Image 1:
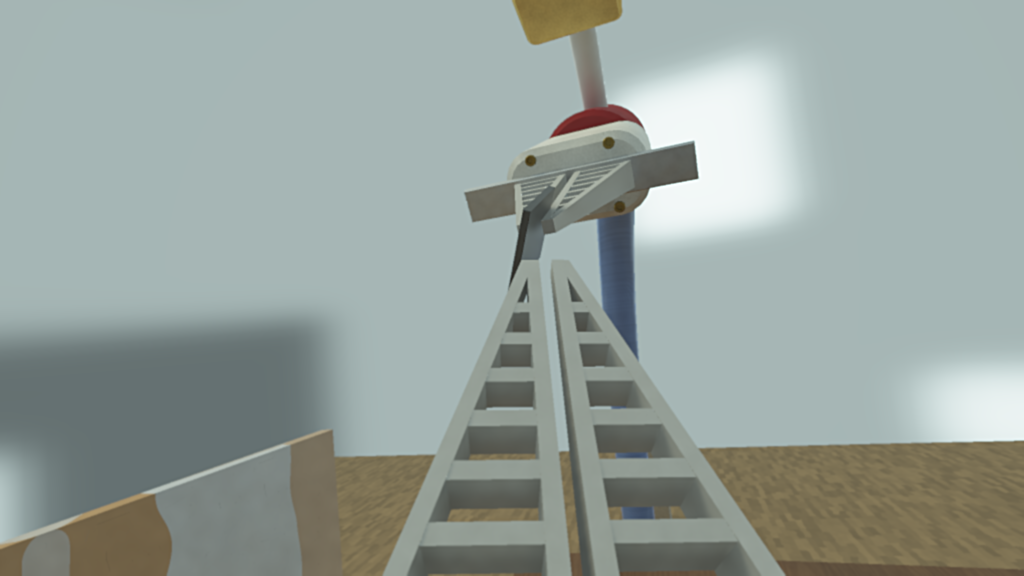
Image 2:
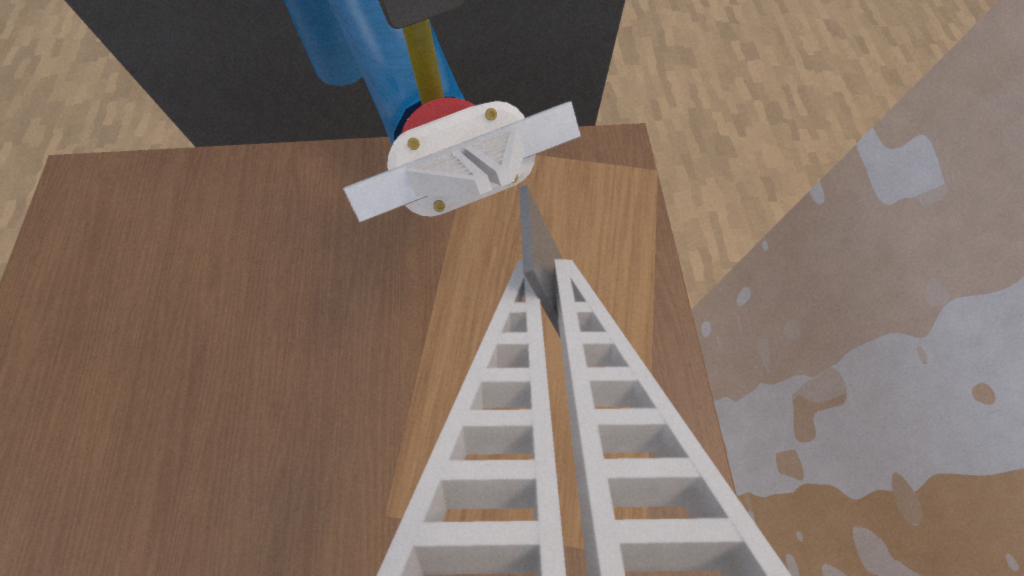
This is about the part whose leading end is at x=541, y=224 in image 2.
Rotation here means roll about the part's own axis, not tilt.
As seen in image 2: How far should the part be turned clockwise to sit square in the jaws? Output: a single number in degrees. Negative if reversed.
+24
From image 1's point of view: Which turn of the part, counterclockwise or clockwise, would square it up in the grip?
Counterclockwise
